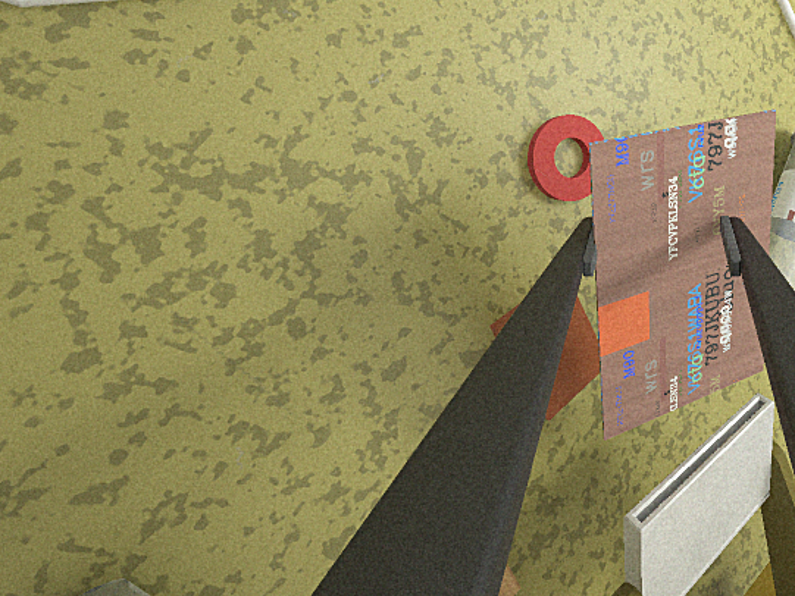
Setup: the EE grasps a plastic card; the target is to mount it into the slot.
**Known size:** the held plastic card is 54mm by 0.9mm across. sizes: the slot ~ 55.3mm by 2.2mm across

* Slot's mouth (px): (707, 451)
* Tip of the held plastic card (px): (689, 402)
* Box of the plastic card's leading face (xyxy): [607, 370, 759, 439]
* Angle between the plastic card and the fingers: 86.2°
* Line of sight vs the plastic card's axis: 46.0°
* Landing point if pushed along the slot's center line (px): (688, 432)
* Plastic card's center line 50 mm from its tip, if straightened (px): (690, 248)

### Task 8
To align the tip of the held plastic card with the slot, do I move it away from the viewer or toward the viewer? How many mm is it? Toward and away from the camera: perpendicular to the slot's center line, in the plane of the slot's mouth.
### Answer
Toward, 6 mm

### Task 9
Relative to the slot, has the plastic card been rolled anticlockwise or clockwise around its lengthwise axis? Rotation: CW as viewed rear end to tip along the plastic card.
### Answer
Clockwise

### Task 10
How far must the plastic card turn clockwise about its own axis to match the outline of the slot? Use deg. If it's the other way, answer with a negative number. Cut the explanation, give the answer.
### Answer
-18.0

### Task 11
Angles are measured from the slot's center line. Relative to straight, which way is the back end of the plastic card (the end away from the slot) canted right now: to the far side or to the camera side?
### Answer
Camera side

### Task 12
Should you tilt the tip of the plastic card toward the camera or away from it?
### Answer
toward

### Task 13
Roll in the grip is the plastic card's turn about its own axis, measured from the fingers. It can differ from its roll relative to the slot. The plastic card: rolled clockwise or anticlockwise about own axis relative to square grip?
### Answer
Anticlockwise
